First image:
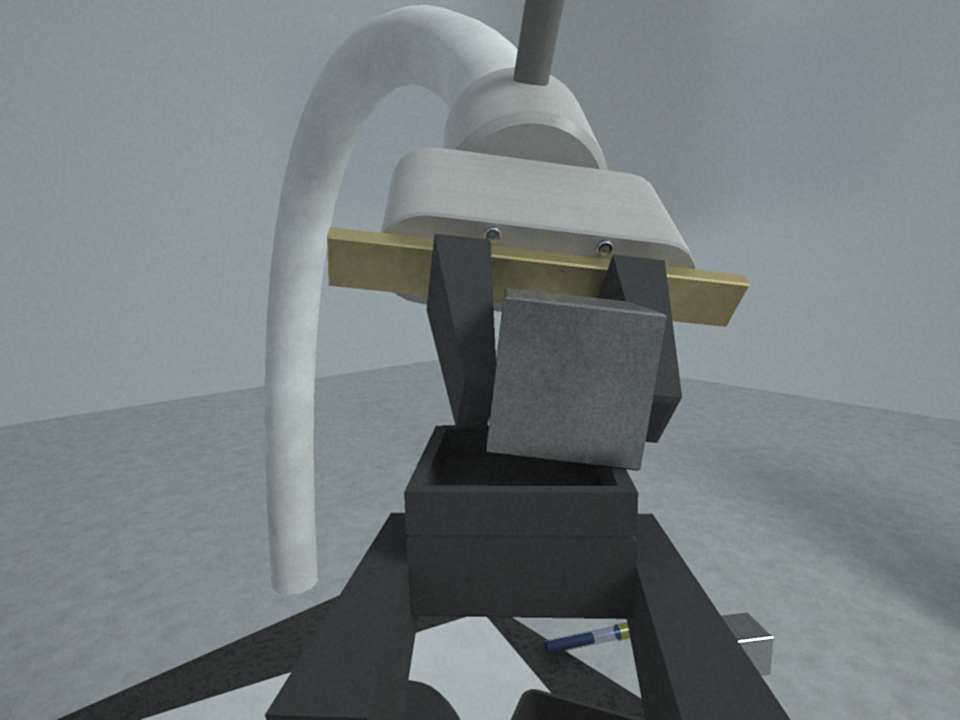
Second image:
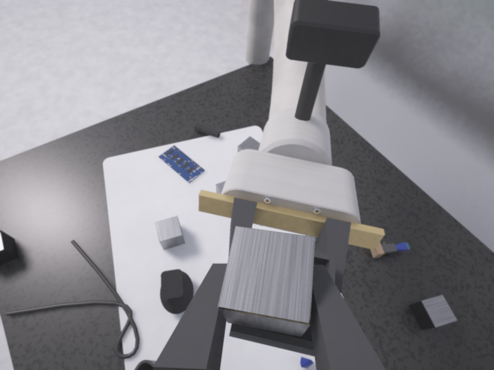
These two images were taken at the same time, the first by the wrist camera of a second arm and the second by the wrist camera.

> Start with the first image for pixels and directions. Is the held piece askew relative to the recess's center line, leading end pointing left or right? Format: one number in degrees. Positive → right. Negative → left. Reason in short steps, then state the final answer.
Leading end at x=555, y=438
30 mm back along its center line: x=573, y=317
If it were straight, that would be at x=555, y=316
The difference has a component of 17.5 px right
At about 4.29 px/mm, that's 17.5 / 4.29 = 4.1 mm
Its back end leans asin(4.1 / 30) = 8° that way, so its leading end points left
Answer: -8
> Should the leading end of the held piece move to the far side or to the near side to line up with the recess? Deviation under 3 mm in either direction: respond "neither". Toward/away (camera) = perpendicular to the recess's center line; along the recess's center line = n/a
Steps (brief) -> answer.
The first image: leading end at x=555, y=438, recess at x=518, y=452
The second image: leading end at x=268, y=292, recess at x=287, y=290
Let g be the gap along the axis, d the offset away from the first image's camera, and s the offset to the right in the first image
s ≈ 8.9 mm
In the first image it looks 3.4 mm out along the axis: 0.94 g + 0.33 d - 0.01 s = 3.4
In the second image it looks -6.7 mm out along the axis: 0.29 g - 0.83 d - 0.47 s = -6.7
Solving: g = 2.4 mm, d = 3.9 mm
Answer: Near side
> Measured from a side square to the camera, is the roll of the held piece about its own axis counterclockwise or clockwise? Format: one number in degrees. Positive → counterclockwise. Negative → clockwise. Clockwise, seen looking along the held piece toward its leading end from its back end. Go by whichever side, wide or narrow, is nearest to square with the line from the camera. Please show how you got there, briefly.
Across its leading end, its midline runs from x=490, y=430 to x=621, y=446
Square to the camera, that would run from x=491, y=428 to x=622, y=449
So it's rolled about 8° counterclockwise
Answer: +8
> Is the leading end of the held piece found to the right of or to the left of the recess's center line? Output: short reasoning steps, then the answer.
Leading end at x=555, y=438, recess at x=518, y=452
Gap along the axis ≈ 2.4 mm
Pushed straight in, it lands at x=555, y=447
Its miss has a component of 37.0 px right
Scale that way ≈ 4.14 px/mm
Offset = 37.0 / 4.14 = 8.9 mm
Answer: Right
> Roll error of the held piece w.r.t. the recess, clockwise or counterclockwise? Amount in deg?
1° counterclockwise
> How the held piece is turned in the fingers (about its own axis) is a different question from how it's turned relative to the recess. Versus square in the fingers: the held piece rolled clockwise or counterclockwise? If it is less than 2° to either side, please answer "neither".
Clockwise
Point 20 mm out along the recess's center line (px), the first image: x=517, y=371
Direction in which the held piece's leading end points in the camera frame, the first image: [-0.11, 0.98, 0.18]
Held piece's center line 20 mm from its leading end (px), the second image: x=268, y=280
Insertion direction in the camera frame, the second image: [-0.07, 0.53, 0.84]
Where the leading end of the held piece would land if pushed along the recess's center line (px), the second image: x=268, y=293
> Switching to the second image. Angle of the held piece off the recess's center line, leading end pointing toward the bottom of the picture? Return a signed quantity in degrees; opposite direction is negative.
+1
